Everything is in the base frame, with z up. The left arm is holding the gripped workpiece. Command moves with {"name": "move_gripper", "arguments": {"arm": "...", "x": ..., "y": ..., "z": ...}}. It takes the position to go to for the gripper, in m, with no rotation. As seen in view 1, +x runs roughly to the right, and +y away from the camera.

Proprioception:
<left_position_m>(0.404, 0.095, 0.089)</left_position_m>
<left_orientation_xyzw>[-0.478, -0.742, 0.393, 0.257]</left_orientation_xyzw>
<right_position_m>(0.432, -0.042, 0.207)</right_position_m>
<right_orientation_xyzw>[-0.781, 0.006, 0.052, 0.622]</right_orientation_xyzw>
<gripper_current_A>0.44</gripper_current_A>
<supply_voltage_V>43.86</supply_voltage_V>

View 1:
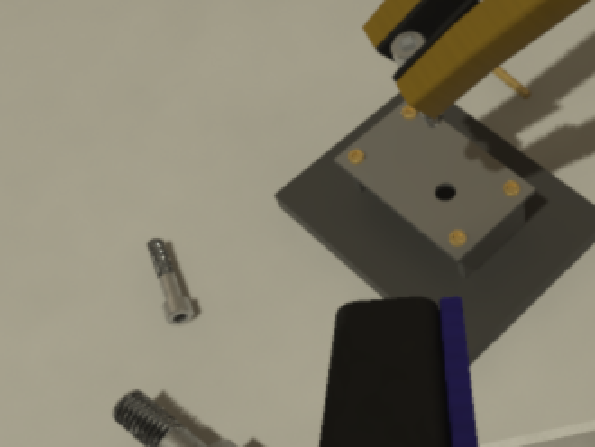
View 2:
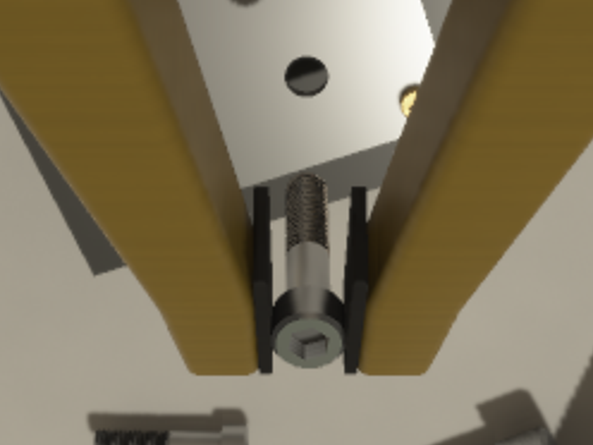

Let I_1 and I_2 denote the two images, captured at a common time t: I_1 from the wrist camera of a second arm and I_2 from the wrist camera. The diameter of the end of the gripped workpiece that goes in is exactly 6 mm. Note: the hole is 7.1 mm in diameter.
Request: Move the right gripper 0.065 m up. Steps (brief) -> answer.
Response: Now at (0.432, -0.042, 0.207)
Move by (0.000, 0.000, 0.065)
x: 0.432 + 0.000 = 0.432
y: -0.042 + 0.000 = -0.042
z: 0.207 + 0.065 = 0.272
So: {"name": "move_gripper", "arguments": {"arm": "right", "x": 0.432, "y": -0.042, "z": 0.272}}
